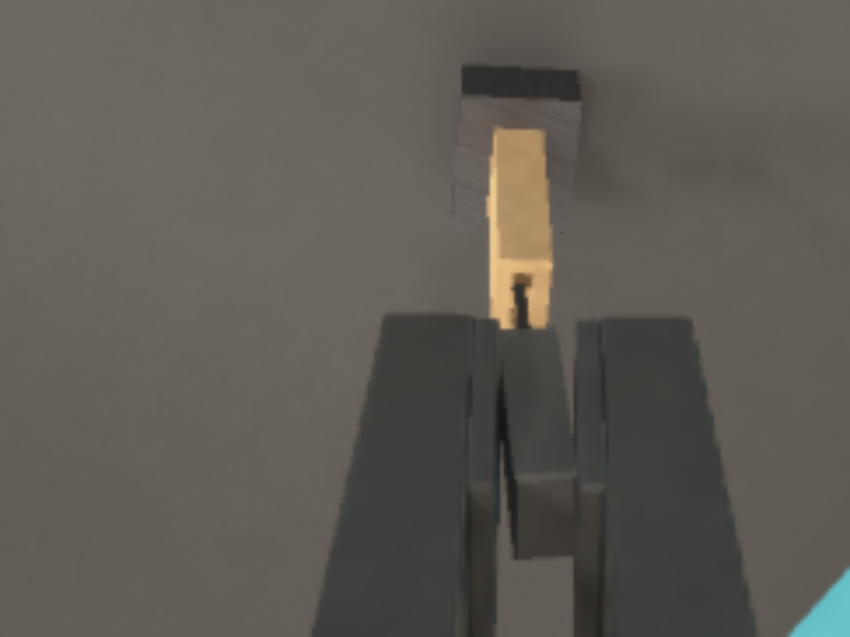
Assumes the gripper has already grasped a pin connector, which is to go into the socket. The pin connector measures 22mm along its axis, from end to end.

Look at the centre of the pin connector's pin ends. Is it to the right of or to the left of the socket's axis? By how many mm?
0 mm
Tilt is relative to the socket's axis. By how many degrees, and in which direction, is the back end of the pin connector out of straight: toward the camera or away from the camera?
2.4°, away from the camera
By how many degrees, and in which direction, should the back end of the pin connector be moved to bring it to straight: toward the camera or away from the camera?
2.4°, toward the camera
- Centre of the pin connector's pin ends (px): (518, 305)
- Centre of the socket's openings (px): (521, 300)
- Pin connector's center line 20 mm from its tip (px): (543, 501)
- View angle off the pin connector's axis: 41.7 degrees
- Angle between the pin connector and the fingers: 7.2 degrees
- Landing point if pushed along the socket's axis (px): (518, 295)
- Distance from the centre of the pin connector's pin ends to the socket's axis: 1 mm
